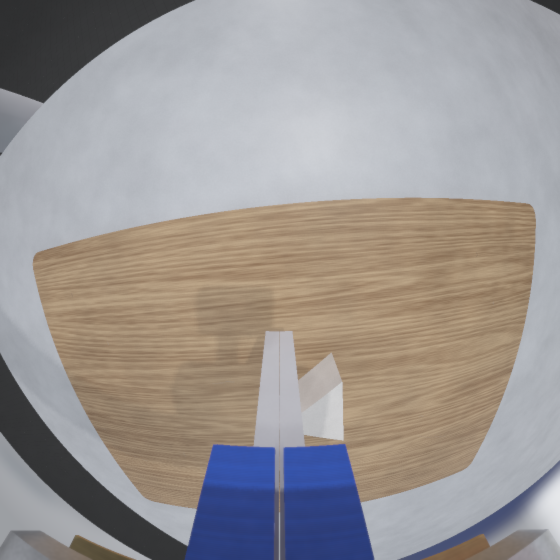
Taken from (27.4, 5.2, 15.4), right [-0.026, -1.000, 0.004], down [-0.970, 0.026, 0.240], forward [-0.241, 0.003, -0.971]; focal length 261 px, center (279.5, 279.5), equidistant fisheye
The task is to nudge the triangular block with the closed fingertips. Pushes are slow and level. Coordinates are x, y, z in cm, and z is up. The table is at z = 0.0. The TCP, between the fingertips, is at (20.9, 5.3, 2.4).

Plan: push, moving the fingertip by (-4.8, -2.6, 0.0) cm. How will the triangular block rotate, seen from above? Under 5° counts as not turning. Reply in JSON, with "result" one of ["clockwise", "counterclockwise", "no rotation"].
{"result": "clockwise"}

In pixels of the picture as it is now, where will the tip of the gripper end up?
(322, 401)

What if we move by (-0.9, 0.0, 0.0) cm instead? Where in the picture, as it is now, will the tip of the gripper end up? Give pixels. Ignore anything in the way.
(279, 352)

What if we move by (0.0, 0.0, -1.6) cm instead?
(279, 326)

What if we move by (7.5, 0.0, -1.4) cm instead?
(275, 197)
